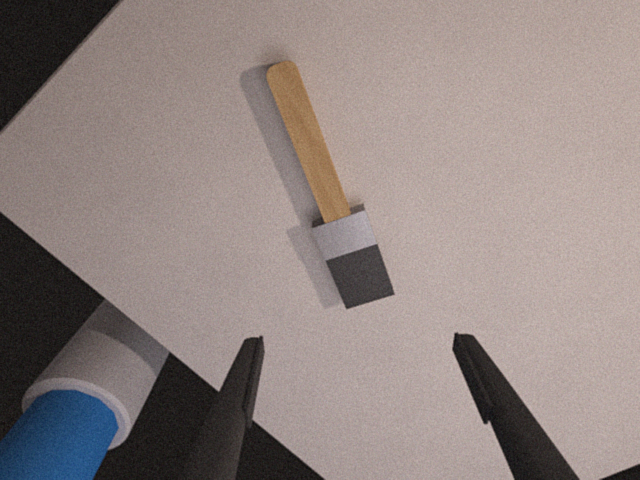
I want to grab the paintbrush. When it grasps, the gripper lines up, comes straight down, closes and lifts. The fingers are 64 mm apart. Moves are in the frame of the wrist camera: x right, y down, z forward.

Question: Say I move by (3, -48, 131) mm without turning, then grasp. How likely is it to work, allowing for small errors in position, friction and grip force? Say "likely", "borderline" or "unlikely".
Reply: borderline

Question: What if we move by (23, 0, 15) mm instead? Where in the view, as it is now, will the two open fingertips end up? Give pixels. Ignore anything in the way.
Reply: (331, 333) and (501, 330)

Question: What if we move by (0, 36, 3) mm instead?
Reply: (265, 444) and (450, 442)

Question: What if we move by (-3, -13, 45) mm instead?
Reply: (270, 289) and (412, 286)

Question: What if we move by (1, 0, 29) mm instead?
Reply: (276, 325) and (431, 323)

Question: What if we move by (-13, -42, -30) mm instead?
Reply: (197, 216) and (440, 211)

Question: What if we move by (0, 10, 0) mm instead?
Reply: (264, 371) and (452, 369)

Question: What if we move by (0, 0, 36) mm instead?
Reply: (275, 322) and (424, 319)

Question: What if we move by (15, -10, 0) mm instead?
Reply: (307, 315) and (496, 312)
